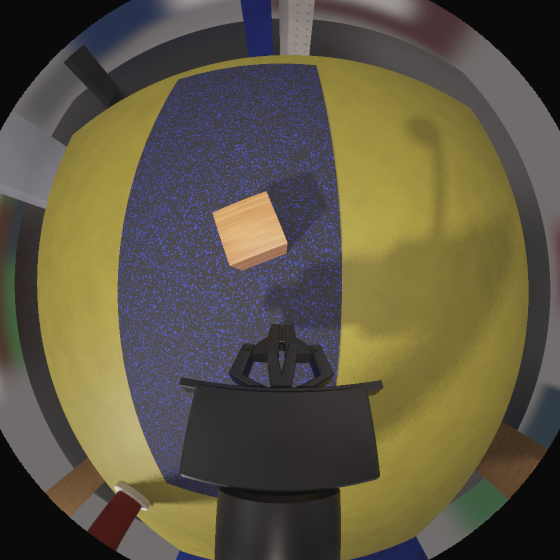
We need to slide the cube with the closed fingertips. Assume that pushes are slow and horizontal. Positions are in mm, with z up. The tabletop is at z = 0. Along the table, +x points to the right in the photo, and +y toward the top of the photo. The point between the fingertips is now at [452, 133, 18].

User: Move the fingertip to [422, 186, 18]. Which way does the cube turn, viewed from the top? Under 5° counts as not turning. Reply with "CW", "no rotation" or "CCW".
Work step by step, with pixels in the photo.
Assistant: The push goes from [282, 329] to [242, 258].
In the photo, it goes mostly up.
The center of mass is at [252, 234].
The push's line passes left of the center of mass.
Pushing up, left of the center of mass, turns it clockwise.
Answer: CW

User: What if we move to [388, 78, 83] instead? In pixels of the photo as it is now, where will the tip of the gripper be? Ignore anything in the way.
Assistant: [171, 433]
